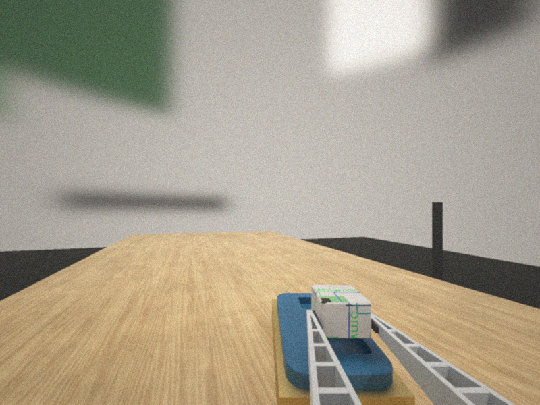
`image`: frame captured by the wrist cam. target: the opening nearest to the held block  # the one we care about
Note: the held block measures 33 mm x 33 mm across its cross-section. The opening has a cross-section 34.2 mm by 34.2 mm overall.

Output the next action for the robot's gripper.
It's lined up and straight, so slide it straight in.

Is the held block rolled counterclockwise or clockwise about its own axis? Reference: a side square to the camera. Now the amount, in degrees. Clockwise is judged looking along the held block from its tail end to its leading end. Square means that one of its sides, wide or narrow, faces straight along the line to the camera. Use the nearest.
Counterclockwise, 19.3°
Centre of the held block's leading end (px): (338, 324)
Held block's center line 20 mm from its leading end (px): (338, 296)
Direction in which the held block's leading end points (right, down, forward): [-0.02, 1.00, -0.03]
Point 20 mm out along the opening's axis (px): (338, 309)

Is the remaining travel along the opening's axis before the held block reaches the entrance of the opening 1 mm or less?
No
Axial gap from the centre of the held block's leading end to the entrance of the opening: 9.1 mm
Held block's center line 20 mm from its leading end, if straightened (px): (338, 296)
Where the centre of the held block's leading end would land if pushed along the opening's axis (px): (338, 337)
